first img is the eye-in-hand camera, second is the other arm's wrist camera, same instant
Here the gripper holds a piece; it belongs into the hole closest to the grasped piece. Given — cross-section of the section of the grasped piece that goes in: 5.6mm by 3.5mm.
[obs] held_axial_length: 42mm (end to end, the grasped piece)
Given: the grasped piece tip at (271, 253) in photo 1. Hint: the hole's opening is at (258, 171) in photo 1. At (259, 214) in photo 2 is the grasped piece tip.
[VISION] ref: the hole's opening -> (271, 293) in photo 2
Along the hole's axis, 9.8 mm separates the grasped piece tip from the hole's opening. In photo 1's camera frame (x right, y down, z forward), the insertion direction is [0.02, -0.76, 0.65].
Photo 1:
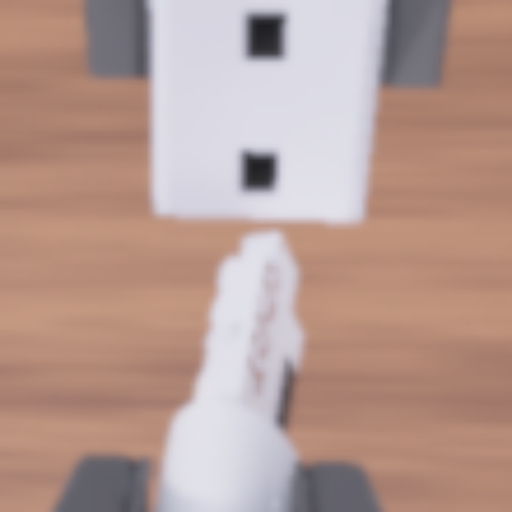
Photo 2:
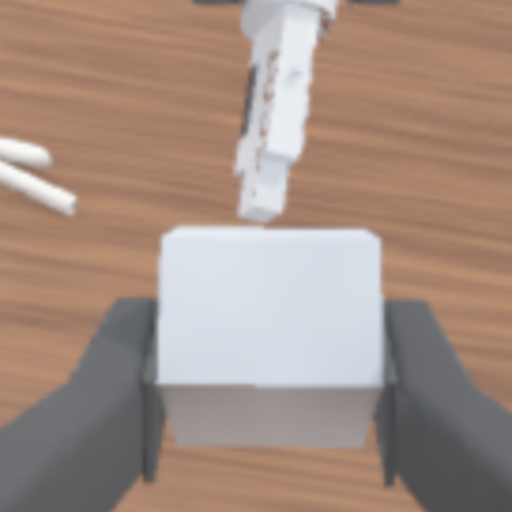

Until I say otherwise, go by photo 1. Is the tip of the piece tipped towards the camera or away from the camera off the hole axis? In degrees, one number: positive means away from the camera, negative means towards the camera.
1
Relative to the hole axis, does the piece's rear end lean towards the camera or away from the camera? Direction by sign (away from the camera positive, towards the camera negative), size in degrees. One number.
-1
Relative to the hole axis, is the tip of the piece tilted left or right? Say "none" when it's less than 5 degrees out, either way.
Right
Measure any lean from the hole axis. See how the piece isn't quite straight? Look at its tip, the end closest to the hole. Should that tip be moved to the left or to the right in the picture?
Left
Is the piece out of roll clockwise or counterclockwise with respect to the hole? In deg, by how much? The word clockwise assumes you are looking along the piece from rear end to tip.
Can't tell exactly from this view: somewhere between 9 degrees counterclockwise and 37 degrees counterclockwise. I'd look again from closer, or from another side.
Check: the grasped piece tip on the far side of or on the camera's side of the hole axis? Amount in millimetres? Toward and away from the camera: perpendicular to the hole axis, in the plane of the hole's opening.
1.2 mm to the far side
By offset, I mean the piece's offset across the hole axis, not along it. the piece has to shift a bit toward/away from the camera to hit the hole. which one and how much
toward, 1.2 mm
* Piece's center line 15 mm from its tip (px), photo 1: (250, 372)
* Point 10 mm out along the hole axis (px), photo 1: (257, 246)
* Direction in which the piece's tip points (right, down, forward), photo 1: [0.15, -0.73, 0.66]
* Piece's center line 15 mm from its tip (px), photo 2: (276, 95)
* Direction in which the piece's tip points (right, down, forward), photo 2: [-0.14, 0.94, -0.32]
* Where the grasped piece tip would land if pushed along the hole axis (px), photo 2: (259, 295)
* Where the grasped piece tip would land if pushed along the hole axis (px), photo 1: (272, 180)
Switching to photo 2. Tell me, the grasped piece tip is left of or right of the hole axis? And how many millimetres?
1.4 mm left
